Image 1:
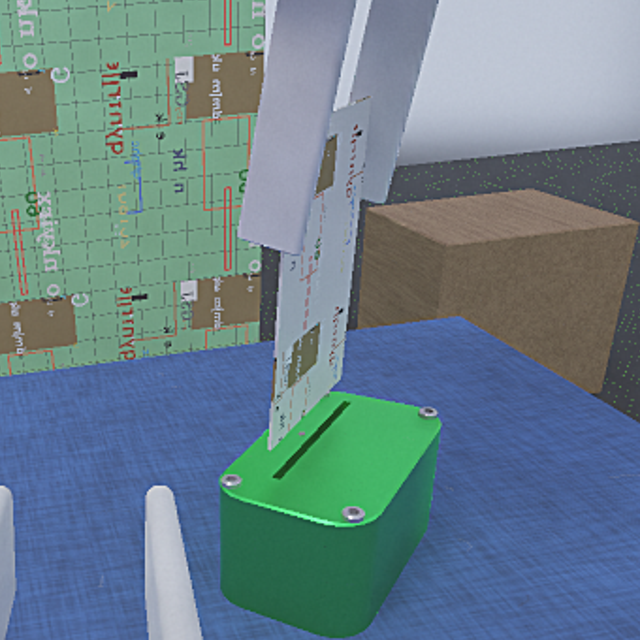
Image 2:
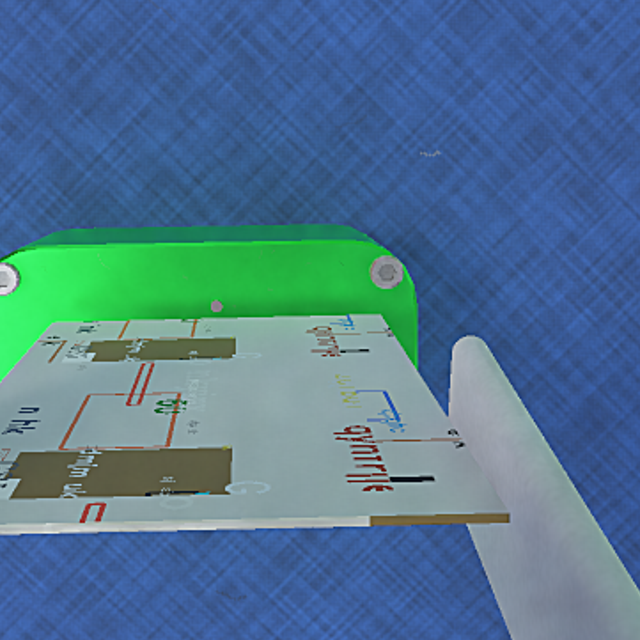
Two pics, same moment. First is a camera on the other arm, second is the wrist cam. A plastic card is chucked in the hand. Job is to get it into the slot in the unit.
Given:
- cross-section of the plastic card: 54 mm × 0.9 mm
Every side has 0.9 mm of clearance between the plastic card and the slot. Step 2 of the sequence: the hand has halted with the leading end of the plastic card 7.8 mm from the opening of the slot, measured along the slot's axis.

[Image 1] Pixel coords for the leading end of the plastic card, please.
x=307, y=412
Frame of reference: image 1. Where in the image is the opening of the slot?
x=314, y=437
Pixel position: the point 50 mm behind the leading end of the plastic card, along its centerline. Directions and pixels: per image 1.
x=321, y=249
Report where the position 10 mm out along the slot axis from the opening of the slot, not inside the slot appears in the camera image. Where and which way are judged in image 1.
x=316, y=407
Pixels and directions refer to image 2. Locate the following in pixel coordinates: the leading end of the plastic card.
x=216, y=320
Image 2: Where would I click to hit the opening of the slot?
x=217, y=329
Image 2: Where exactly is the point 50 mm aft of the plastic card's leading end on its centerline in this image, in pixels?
x=205, y=406
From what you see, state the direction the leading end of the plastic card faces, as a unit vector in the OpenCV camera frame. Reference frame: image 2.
[0.00, -0.16, 0.99]
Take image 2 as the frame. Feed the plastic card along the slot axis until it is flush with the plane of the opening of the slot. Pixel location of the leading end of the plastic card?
x=217, y=313
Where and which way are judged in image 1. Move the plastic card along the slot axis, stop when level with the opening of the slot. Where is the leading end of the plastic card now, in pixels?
x=305, y=434
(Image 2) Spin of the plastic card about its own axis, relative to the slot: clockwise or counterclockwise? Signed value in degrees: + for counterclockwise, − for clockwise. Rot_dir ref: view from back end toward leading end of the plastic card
0
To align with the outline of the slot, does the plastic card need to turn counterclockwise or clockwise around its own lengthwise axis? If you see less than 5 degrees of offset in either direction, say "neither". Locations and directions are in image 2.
neither
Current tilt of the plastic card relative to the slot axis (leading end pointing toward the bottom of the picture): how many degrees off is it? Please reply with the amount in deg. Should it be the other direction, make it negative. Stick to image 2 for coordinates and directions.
-2
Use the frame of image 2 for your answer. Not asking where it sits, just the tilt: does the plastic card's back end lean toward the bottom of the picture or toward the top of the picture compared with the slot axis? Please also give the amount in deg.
Down, 2 degrees
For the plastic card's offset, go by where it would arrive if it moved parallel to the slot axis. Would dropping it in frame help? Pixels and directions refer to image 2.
Yes
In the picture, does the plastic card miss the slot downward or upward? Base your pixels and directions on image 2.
It misses upward in the picture.
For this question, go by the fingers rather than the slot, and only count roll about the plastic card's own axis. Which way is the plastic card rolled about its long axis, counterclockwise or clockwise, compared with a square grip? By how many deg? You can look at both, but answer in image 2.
Counterclockwise, 1 degree
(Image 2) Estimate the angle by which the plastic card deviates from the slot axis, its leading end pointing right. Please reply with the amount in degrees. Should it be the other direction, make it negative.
0
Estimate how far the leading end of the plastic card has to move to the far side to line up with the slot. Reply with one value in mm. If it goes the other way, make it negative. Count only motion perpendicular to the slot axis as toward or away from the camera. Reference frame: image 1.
-1.2
